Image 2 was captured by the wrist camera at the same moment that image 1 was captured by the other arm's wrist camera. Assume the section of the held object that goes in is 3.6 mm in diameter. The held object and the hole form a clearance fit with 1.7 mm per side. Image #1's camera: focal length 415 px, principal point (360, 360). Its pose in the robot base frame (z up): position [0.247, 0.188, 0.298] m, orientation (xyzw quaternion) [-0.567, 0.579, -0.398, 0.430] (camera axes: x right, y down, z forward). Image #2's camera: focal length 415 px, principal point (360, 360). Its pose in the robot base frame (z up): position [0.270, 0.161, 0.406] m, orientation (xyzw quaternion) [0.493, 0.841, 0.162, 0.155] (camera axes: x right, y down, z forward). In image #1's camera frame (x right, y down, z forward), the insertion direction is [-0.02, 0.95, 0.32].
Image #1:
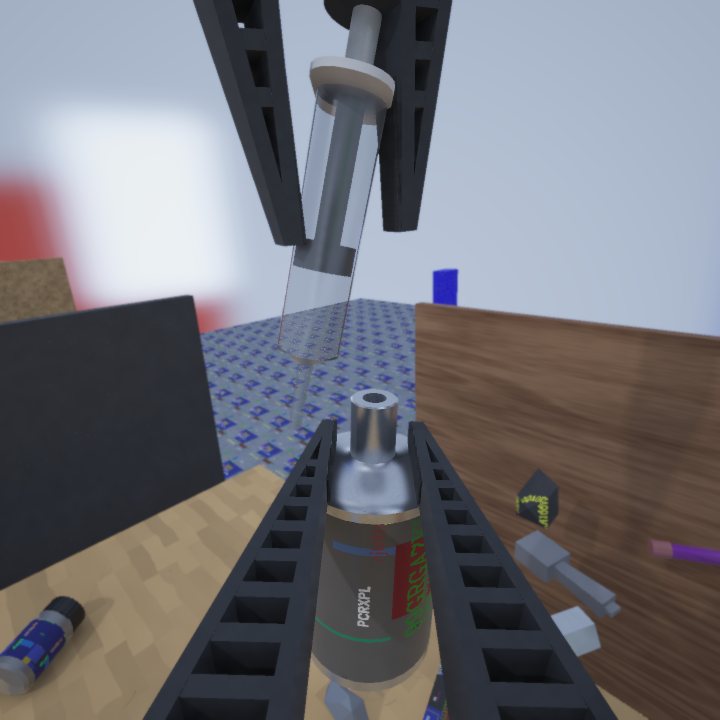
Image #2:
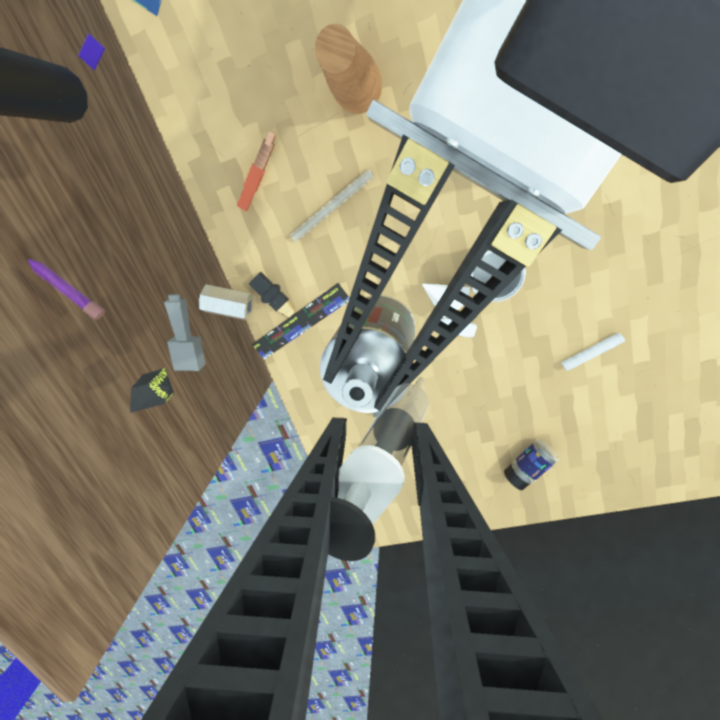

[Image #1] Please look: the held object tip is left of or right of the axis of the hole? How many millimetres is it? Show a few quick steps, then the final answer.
Tip at (294, 429), hole at (374, 397)
Gap along the axis ≈ 0.6 mm
Pushed straight in, it lands at (294, 431)
Its miss has a component of 79.5 px left
Scale that way ≈ 3.76 px/mm
Offset = 79.5 / 3.76 = 21.1 mm
Answer: 21.1 mm left
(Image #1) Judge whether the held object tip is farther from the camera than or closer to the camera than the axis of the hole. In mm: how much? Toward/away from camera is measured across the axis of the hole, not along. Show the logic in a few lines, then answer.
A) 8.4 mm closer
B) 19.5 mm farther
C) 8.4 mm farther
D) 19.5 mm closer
Image #1: tip at (294, 429), hole at (374, 397)
Image #2: tip at (421, 379), hole at (357, 393)
Let g be the gap along the axis, d the offset away from image #1's camera, and s the offset to the right in image #1
s ≈ -21.1 mm
In image #1 it looks -8.2 mm out along the axis: 0.91 g + 0.4 d + 0.04 s = -8.2
In image #2 it looks -14.4 mm out along the axis: 0.49 g + 0.87 d - 0.11 s = -14.4
Solving: g = 0.5 mm, d = -19.5 mm
Answer: D
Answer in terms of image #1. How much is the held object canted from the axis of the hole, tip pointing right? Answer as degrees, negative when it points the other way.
-11
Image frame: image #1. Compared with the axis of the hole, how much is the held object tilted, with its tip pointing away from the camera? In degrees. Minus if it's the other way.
-4
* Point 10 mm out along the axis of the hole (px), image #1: (375, 365)
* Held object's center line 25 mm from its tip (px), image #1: (311, 328)
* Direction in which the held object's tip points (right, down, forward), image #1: [-0.20, 0.95, 0.24]
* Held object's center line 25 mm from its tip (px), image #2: (406, 407)
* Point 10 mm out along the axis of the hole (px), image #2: (353, 404)
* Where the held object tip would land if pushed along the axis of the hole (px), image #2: (421, 379)
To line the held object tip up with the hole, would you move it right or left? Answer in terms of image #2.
Left
